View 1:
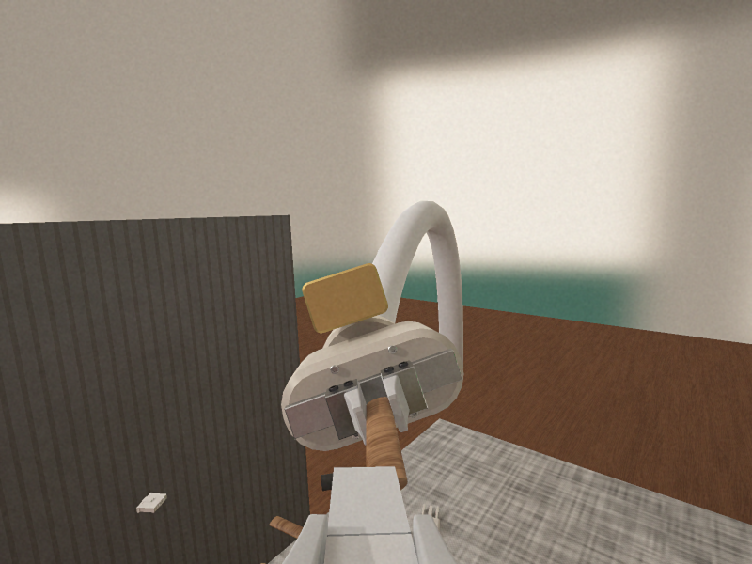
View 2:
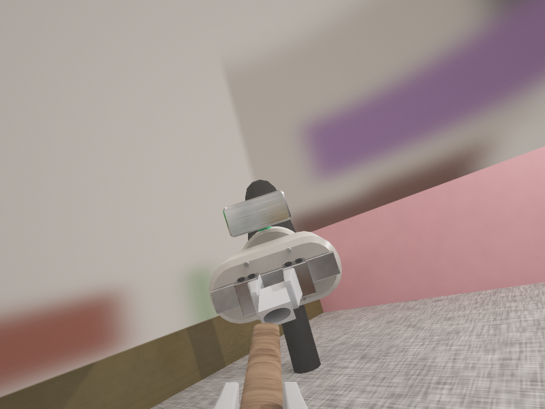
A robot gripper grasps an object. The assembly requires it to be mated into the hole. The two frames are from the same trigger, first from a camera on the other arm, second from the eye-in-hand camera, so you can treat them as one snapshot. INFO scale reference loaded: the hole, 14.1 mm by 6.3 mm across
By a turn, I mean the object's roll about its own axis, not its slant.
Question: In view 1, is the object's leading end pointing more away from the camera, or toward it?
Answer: Toward
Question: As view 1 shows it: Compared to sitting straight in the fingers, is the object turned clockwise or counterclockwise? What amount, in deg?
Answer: 0°
